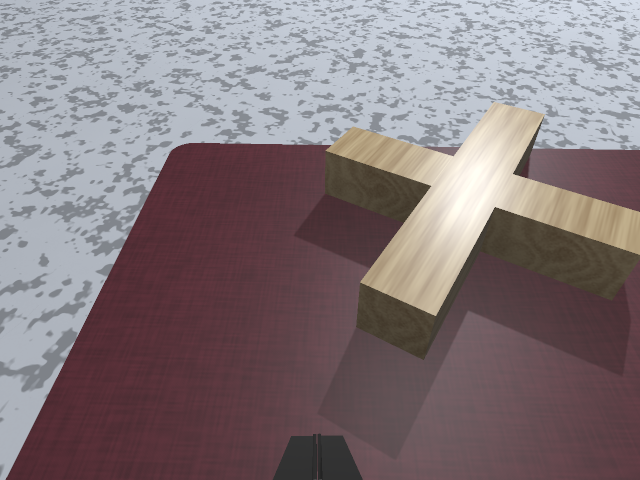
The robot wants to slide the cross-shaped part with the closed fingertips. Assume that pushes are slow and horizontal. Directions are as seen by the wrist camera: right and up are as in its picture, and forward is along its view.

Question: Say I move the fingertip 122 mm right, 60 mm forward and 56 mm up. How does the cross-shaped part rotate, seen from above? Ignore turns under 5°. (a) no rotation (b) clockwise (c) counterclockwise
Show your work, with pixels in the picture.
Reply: The push goes from (317, 447) to (600, 256).
In the picture, it goes mostly right.
The center of mass is at (466, 202). Projected to the push's height, it's at (463, 213).
The push's line passes below the center of mass.
Pushing right, below the center of mass, turns it counterclockwise.
Answer: c

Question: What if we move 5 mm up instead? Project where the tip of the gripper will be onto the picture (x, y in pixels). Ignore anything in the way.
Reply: (317, 431)

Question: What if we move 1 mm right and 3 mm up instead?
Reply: (318, 436)

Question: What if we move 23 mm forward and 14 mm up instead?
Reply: (317, 378)
